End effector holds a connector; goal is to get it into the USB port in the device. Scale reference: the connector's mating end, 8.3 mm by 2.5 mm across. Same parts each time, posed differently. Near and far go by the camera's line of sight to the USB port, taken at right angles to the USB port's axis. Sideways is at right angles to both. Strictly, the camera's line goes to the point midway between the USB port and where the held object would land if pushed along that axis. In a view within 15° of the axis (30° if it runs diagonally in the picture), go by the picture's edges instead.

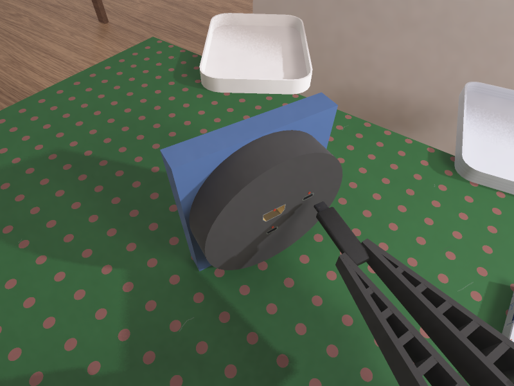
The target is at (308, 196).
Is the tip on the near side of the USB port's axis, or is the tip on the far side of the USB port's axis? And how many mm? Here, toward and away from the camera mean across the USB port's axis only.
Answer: Near side, 0.1 mm
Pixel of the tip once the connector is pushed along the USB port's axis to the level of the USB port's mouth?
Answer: (310, 194)

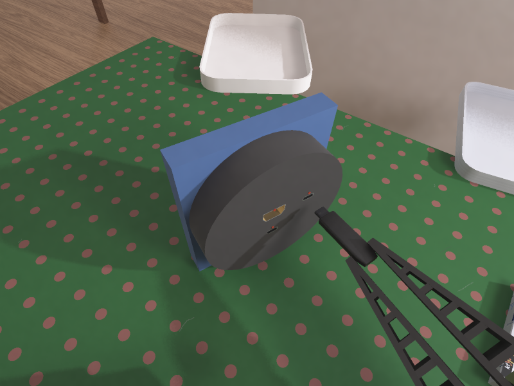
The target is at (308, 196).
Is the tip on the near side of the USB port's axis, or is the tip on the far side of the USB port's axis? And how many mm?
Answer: Far side, 3.9 mm
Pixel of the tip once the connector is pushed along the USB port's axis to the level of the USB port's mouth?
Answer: (309, 199)

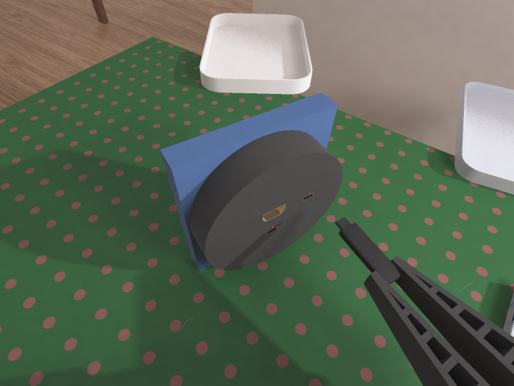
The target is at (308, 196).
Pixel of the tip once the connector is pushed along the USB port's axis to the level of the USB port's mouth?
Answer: (314, 192)

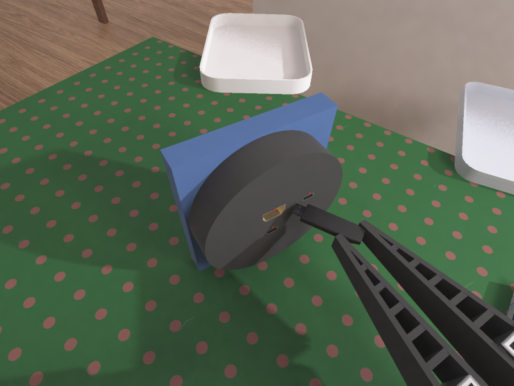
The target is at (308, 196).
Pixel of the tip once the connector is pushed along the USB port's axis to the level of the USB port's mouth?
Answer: (292, 205)

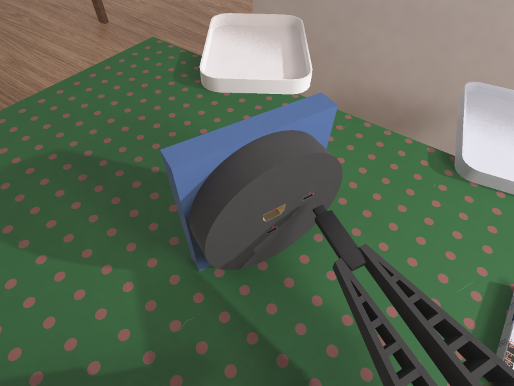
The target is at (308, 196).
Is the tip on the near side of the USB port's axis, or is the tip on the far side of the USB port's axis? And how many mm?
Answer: Far side, 1.3 mm
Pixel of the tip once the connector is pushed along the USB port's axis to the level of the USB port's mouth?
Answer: (308, 197)

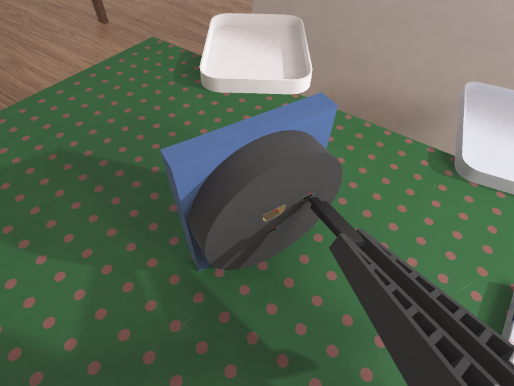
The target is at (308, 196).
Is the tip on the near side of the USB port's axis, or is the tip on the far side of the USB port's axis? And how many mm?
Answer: Far side, 1.1 mm
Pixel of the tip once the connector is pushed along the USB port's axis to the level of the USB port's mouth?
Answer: (310, 195)

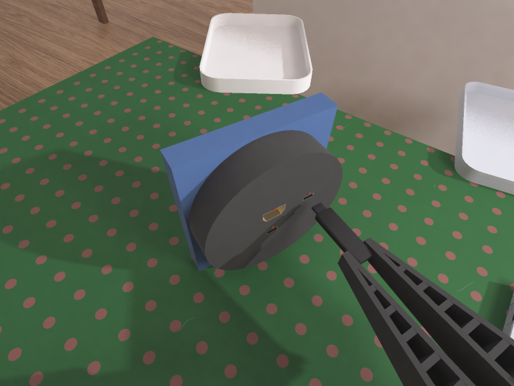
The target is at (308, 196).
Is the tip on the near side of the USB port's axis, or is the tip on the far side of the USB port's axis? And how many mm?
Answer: 0.0 mm
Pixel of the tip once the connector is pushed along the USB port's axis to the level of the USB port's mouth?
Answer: (308, 196)

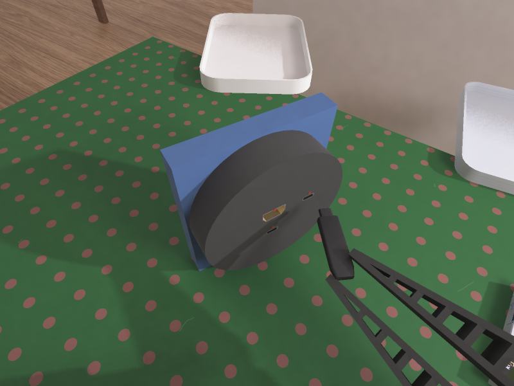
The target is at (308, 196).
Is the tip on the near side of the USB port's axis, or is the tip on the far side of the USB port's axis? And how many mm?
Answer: Near side, 4.5 mm
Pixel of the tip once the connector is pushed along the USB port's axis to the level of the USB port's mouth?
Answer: (308, 192)
